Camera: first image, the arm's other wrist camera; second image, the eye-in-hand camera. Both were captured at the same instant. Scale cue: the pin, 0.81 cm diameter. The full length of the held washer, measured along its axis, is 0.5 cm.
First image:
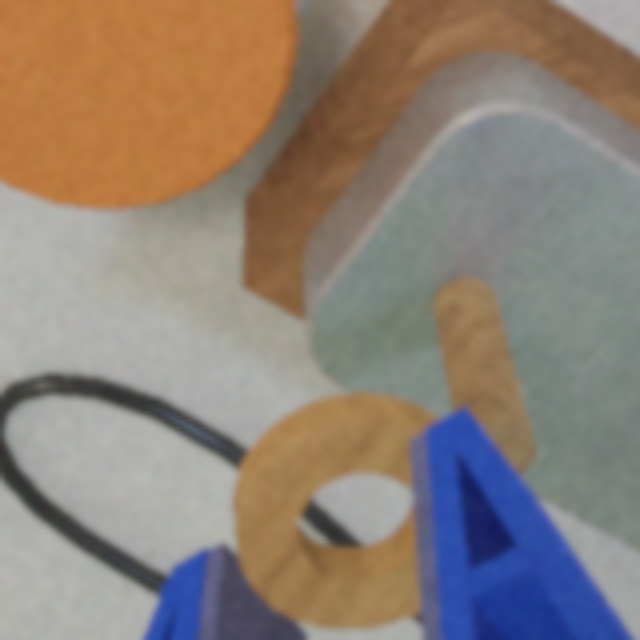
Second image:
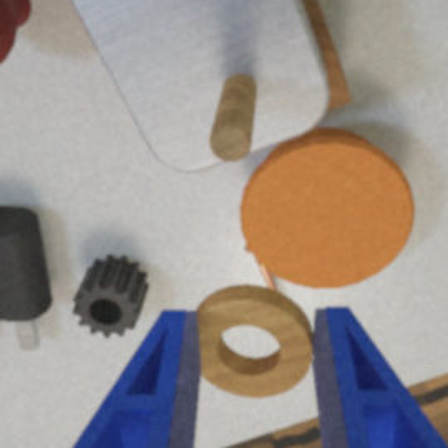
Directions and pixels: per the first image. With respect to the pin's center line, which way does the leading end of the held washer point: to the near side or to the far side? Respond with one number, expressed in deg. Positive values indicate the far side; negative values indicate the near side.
2.3
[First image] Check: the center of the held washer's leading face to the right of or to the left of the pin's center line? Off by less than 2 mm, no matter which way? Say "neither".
Left
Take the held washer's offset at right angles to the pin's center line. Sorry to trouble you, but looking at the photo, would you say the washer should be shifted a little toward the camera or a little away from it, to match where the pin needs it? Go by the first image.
away
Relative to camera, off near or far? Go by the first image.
Near
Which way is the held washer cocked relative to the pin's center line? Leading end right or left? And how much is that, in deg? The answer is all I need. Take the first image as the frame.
Left, 4.9 degrees
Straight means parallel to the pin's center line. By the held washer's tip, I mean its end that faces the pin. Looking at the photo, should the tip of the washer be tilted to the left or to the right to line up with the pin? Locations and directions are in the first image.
To the right.
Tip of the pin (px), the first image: [498, 456]
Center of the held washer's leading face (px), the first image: [353, 496]
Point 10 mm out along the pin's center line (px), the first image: [512, 516]
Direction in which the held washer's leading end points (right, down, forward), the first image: [-0.12, -0.33, 0.93]
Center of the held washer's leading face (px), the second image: [252, 333]
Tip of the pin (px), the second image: [230, 143]
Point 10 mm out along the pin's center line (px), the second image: [225, 166]
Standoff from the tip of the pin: 27.1 mm
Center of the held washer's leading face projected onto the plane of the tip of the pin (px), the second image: [257, 247]
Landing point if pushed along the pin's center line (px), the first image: [340, 328]
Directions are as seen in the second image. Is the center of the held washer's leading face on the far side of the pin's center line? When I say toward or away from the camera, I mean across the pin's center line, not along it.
Yes
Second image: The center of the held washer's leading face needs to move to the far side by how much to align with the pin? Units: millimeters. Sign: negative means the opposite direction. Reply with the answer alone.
-22.2
